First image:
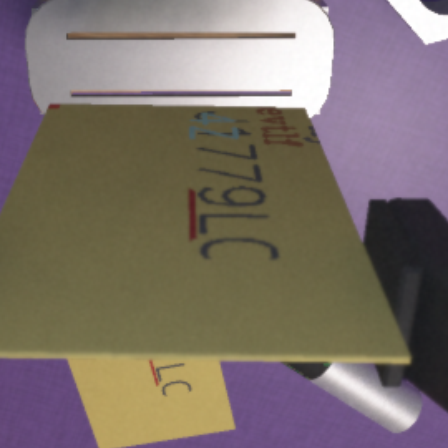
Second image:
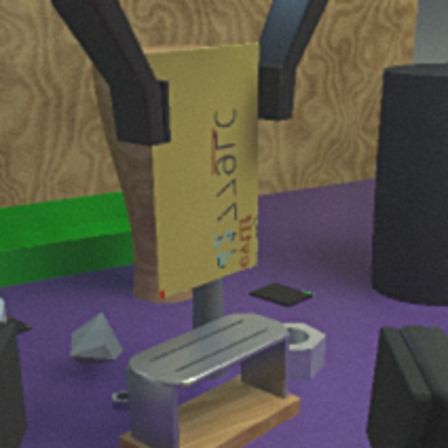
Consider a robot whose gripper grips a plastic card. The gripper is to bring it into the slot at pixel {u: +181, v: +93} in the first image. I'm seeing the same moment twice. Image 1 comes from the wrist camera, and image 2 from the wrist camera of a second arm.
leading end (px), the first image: (177, 107)
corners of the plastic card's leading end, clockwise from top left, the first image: (56, 103), (298, 106), (298, 110), (56, 107)
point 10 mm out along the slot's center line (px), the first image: (181, 107)
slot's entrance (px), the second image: (224, 349)
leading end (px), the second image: (210, 281)
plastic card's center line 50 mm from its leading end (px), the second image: (207, 153)
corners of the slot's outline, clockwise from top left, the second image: (175, 370), (265, 328), (268, 329), (178, 371)
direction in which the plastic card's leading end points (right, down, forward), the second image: [0.03, 0.90, 0.44]
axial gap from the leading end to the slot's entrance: 28.1 mm
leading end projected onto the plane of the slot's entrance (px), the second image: (212, 345)
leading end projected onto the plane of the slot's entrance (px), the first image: (178, 68)

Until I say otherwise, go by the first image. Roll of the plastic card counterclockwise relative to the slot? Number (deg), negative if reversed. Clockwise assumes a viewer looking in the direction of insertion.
-1

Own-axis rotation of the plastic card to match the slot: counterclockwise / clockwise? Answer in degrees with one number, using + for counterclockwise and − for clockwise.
1

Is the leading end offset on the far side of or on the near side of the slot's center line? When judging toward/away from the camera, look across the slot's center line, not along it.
near side

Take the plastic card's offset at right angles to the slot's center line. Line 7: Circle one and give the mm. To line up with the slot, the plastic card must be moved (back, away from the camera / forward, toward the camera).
Back, away from the camera, 6.3 mm

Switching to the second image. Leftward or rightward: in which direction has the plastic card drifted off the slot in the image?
Leftward

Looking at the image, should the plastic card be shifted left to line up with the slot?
No
